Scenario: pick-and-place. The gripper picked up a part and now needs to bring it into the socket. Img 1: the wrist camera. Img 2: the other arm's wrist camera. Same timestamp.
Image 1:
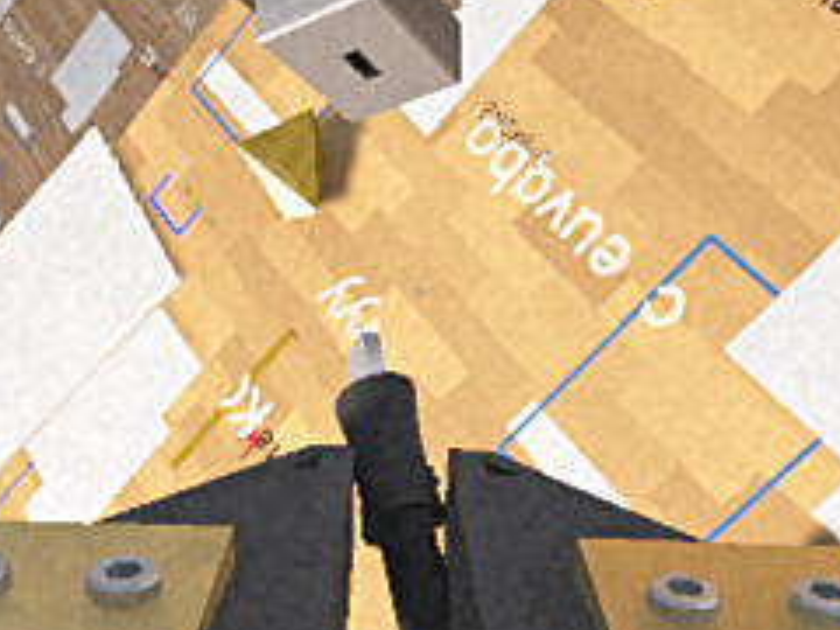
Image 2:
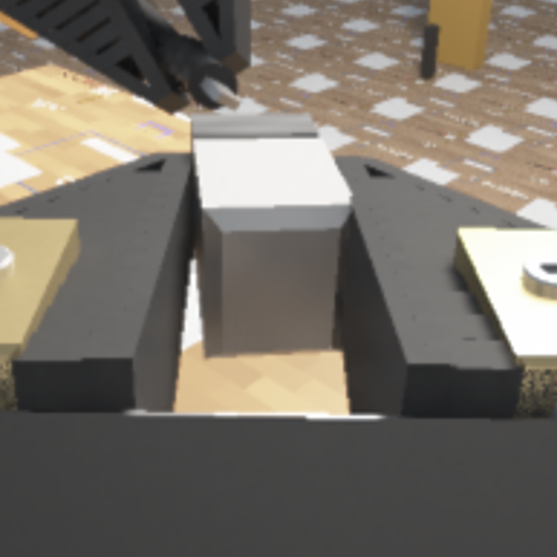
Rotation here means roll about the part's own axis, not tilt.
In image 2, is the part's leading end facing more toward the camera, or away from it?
toward
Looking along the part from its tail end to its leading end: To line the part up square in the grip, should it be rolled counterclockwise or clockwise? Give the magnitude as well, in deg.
22.2° counterclockwise
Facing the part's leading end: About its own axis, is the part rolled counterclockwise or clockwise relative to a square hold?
counterclockwise
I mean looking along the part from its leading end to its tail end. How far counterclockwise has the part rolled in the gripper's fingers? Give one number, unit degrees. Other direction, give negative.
22.2
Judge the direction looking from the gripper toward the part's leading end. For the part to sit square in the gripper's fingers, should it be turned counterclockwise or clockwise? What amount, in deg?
22.2° counterclockwise
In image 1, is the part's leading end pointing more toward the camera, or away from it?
away
